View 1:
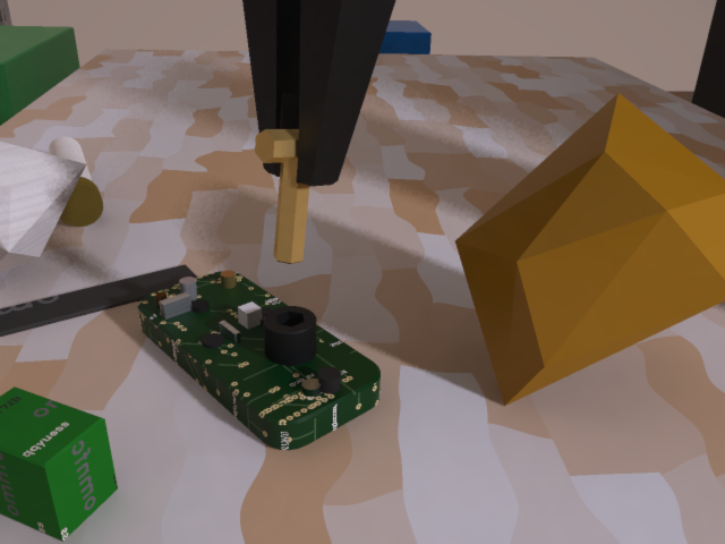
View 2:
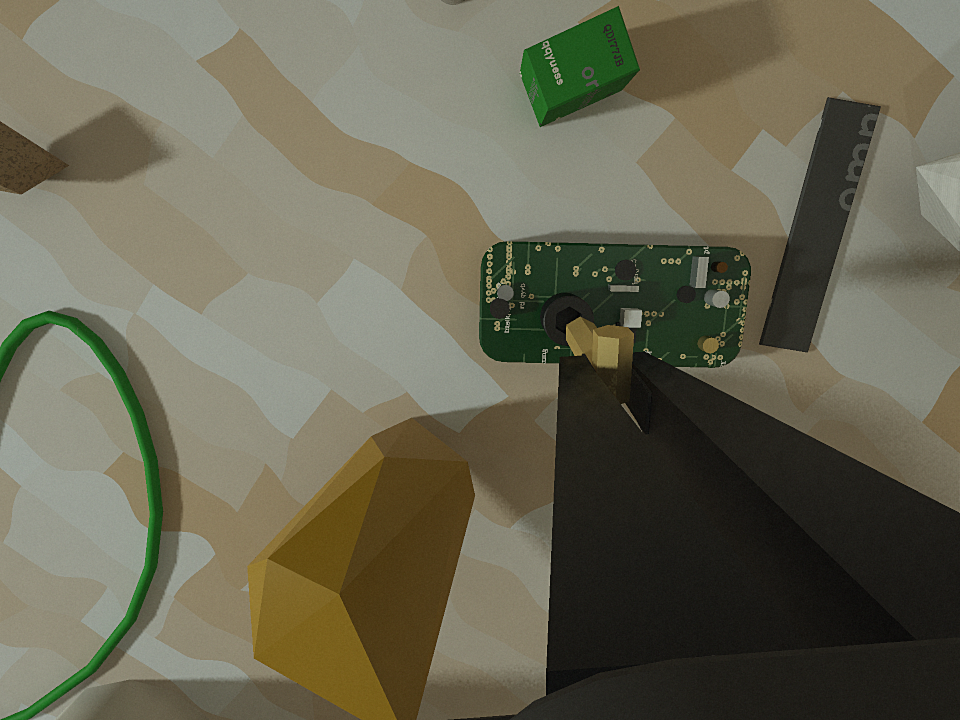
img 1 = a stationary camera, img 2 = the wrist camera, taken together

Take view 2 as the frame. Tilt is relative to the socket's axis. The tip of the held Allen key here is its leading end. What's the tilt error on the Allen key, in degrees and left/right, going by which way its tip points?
4° left

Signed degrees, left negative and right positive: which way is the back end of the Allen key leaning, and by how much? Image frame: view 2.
+4°

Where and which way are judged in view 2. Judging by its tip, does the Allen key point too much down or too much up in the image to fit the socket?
up

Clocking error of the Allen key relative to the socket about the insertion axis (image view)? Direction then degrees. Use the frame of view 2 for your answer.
CCW 4 deg
